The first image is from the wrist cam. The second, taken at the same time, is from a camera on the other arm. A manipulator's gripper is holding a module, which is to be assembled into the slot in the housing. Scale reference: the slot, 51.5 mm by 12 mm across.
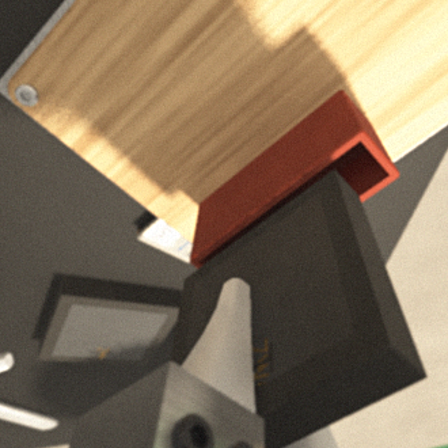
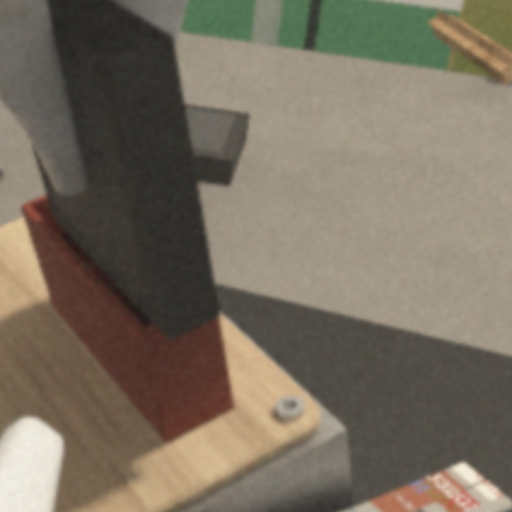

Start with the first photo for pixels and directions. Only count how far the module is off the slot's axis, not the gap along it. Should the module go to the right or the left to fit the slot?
It should go to the right.
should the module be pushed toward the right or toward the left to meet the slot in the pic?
toward the right
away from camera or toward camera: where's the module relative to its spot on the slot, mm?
away from camera, 4.9 mm
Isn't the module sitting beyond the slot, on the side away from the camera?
Yes
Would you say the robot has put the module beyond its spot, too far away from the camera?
Yes
